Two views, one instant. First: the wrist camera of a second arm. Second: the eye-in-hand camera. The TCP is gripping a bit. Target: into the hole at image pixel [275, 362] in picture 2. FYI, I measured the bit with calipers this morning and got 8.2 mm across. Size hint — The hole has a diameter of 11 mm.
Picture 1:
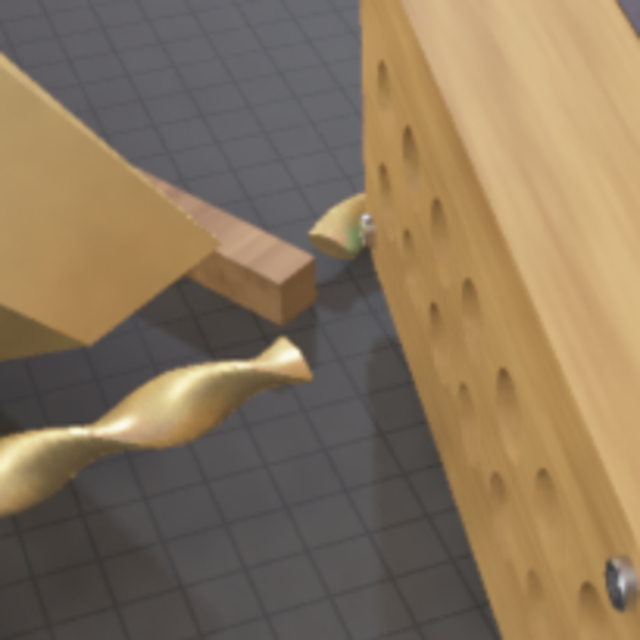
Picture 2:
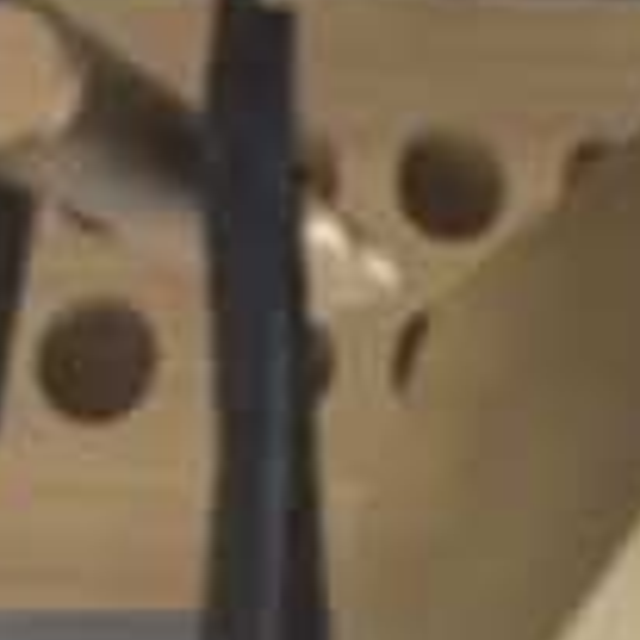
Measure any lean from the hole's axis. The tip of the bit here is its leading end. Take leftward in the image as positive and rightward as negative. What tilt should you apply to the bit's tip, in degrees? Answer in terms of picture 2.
18°
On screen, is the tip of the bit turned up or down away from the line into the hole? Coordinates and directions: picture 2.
down
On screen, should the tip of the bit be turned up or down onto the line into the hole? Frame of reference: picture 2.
up
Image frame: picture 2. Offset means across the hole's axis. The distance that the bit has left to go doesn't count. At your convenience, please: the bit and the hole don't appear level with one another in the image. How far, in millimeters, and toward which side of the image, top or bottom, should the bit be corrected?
Toward the bottom, 5.3 mm
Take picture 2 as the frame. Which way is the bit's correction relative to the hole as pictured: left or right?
Left
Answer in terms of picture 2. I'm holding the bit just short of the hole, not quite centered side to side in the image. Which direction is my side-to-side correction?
Leftward.
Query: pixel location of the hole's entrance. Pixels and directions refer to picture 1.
[473, 325]
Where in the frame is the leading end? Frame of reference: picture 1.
[296, 360]
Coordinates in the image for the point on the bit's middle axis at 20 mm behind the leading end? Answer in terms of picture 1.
[142, 422]
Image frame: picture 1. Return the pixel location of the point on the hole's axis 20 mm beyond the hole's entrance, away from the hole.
[304, 348]
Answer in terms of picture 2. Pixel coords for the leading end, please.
[349, 280]
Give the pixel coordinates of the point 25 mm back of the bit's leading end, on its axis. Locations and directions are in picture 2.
[278, 239]
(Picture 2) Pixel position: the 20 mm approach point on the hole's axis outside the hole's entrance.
[295, 349]
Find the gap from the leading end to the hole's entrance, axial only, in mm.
20.5
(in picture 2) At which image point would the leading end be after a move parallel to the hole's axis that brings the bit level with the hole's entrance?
[324, 300]
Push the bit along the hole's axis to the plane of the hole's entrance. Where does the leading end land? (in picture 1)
[462, 337]
